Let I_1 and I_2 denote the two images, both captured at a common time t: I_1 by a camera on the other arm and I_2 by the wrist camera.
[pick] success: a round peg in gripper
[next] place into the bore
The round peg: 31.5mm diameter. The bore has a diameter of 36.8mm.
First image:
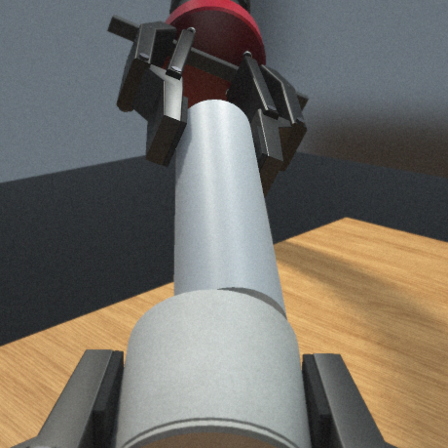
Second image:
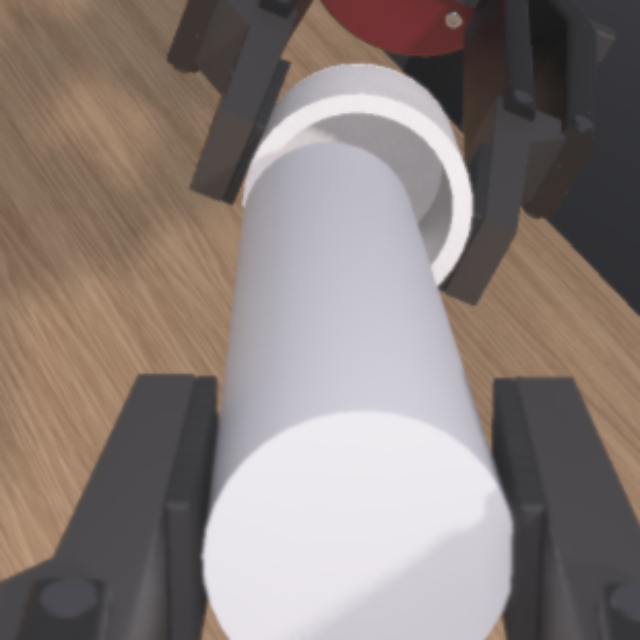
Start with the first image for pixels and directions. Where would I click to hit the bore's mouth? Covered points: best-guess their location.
(213, 354)

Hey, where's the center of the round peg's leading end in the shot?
(230, 331)

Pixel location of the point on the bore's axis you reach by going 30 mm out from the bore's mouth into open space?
(214, 277)

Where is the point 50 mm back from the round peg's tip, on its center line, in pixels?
(221, 224)

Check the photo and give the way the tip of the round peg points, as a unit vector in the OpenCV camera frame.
[0.05, 0.54, -0.84]

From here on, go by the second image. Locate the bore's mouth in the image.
(357, 207)

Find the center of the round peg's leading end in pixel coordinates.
(327, 226)

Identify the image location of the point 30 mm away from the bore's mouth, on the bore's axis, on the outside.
(357, 252)

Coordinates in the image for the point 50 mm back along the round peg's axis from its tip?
(337, 324)

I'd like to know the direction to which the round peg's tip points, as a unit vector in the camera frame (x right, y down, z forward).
[-0.05, -0.16, 0.99]

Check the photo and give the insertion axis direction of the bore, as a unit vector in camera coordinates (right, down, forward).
[0.01, -0.14, 0.99]

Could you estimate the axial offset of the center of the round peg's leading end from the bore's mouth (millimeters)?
11.1 mm

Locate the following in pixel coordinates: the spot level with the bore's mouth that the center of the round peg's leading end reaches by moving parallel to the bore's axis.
(329, 210)

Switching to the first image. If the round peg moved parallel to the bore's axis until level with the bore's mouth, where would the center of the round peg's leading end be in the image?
(231, 362)

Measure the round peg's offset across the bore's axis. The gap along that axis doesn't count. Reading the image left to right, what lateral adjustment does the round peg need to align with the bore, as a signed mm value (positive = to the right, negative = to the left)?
-4.7 mm

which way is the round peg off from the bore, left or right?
right

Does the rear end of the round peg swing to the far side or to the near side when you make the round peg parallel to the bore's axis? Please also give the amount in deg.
0°

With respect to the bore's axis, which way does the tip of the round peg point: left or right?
right

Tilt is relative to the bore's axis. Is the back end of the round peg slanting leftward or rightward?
It slants leftward.

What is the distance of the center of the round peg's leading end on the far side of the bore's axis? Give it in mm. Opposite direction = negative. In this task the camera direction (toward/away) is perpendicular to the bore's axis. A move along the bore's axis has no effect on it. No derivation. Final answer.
2.8

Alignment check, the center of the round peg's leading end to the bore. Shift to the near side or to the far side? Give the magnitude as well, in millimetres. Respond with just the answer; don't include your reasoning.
near side, 2.8 mm
